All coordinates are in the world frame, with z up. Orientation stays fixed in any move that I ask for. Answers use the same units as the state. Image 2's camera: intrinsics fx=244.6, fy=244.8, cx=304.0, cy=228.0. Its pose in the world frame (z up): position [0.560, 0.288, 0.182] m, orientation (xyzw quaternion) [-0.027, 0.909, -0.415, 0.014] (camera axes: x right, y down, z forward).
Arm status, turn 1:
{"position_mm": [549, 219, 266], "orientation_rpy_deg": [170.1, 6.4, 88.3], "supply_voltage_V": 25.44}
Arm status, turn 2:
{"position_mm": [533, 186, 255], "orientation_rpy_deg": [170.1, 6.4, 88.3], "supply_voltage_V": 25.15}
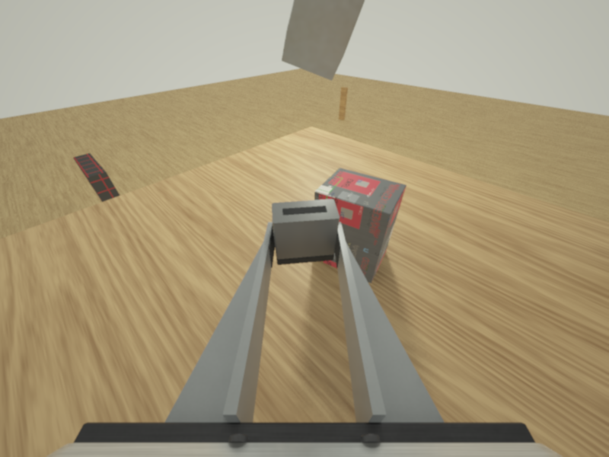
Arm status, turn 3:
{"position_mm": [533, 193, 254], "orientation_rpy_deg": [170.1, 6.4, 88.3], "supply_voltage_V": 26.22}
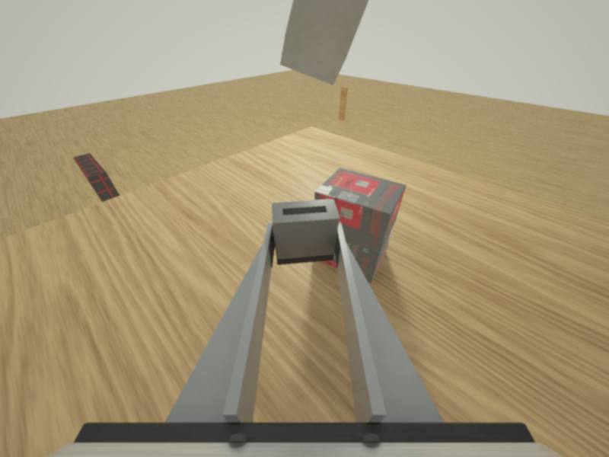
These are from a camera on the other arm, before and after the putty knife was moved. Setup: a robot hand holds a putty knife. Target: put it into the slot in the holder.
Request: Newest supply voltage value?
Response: 26.22 V
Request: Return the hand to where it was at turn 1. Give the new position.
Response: [549, 219, 266]
